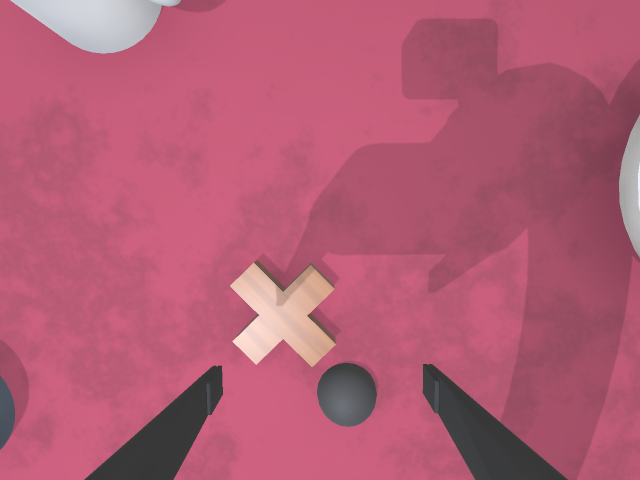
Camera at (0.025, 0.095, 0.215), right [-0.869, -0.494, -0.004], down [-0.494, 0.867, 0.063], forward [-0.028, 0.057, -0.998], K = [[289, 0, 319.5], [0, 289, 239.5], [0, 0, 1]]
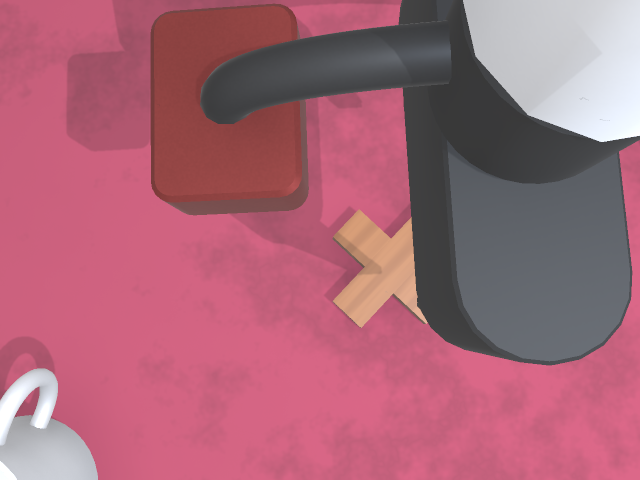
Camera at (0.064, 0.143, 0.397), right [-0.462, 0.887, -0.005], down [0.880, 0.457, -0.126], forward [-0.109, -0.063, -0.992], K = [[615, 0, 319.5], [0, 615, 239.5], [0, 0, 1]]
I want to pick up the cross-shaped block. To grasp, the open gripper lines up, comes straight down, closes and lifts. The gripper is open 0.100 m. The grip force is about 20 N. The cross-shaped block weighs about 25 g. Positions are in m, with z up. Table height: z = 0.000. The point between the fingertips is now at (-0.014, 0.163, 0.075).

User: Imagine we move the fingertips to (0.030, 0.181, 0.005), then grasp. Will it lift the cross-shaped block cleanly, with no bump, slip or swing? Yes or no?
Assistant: Yes

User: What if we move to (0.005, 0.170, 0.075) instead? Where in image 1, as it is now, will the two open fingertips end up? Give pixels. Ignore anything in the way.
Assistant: (182, 373) and (382, 372)

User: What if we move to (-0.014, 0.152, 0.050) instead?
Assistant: (246, 340) and (417, 339)

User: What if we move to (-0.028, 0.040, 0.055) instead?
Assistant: (363, 184) and (545, 182)
